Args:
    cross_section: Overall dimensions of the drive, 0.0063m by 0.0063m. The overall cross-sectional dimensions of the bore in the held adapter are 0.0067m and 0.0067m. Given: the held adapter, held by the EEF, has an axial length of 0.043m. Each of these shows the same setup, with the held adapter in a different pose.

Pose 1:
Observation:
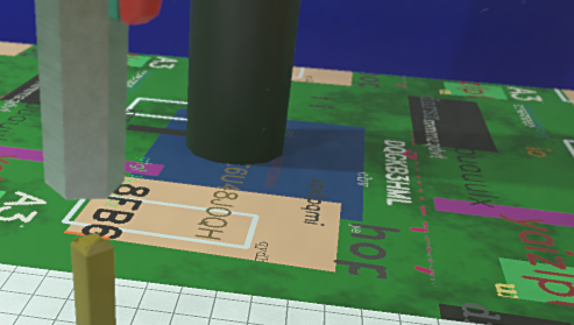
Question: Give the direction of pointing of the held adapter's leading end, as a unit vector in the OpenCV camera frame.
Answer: [-0.06, 0.81, 0.59]

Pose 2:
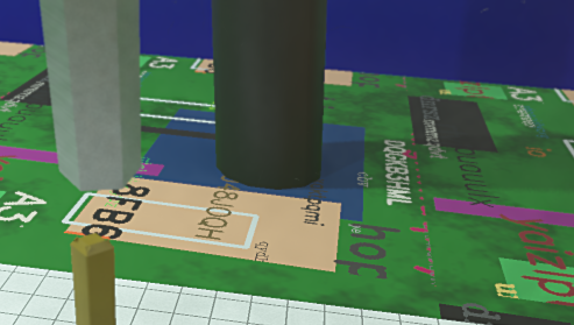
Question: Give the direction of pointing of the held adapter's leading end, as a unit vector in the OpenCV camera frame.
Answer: [-0.01, 0.73, 0.69]

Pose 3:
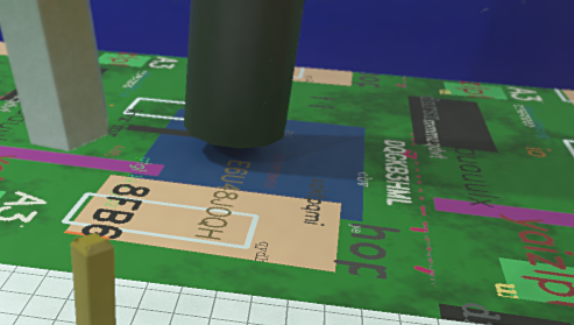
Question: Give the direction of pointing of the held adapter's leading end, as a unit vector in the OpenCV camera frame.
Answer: [0.09, 0.72, 0.69]
